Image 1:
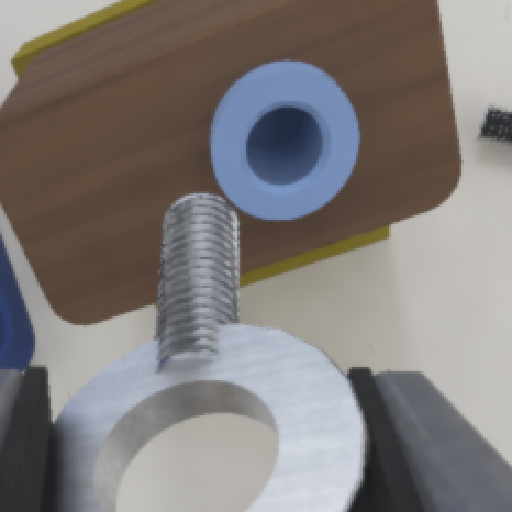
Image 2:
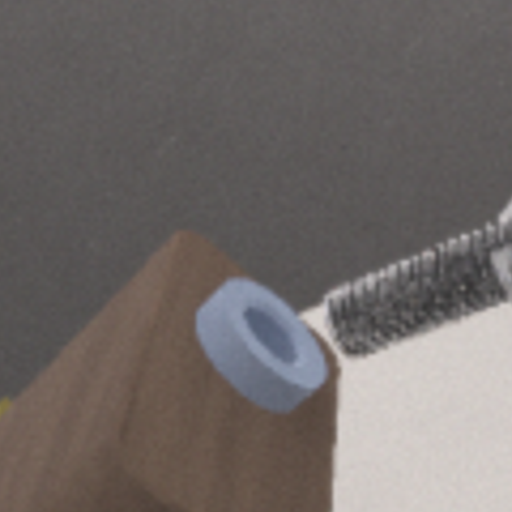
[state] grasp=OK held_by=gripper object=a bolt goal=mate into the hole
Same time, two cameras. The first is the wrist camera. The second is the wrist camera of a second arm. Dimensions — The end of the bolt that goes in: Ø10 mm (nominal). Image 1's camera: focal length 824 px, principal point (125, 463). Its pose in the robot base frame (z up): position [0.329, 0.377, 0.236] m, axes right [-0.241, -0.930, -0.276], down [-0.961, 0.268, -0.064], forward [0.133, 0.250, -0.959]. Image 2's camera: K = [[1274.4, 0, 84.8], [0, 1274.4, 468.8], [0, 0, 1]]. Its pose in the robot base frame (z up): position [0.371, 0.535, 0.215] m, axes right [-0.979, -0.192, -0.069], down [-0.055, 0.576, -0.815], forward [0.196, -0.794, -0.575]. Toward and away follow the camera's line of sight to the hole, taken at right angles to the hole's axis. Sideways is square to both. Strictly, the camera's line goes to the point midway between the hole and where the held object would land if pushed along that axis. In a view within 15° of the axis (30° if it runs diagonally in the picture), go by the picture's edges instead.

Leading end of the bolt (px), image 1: (200, 222)
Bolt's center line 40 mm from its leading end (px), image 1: (192, 476)
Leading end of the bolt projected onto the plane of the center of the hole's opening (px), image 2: (275, 385)
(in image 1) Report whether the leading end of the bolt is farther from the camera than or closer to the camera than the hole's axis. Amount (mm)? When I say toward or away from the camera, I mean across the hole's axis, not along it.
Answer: Farther, 2.2 mm
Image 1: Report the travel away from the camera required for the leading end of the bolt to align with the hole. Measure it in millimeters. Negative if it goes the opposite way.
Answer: -2.2
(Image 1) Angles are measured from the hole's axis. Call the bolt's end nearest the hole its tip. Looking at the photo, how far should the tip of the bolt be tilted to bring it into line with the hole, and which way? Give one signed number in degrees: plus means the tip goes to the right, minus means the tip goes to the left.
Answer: -7°
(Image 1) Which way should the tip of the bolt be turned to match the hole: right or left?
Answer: Left
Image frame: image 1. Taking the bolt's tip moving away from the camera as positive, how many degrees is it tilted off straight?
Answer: -17°
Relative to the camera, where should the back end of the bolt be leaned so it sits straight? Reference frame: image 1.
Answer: Toward the camera
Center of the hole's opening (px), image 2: (275, 332)
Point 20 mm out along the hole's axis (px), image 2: (376, 238)
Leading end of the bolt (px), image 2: (341, 326)
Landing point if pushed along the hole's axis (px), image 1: (197, 191)
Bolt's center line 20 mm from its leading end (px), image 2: (486, 268)
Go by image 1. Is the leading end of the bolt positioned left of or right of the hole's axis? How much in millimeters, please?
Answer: Left, 12.9 mm
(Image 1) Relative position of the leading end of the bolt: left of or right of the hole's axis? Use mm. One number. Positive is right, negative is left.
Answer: -12.9
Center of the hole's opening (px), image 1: (284, 149)
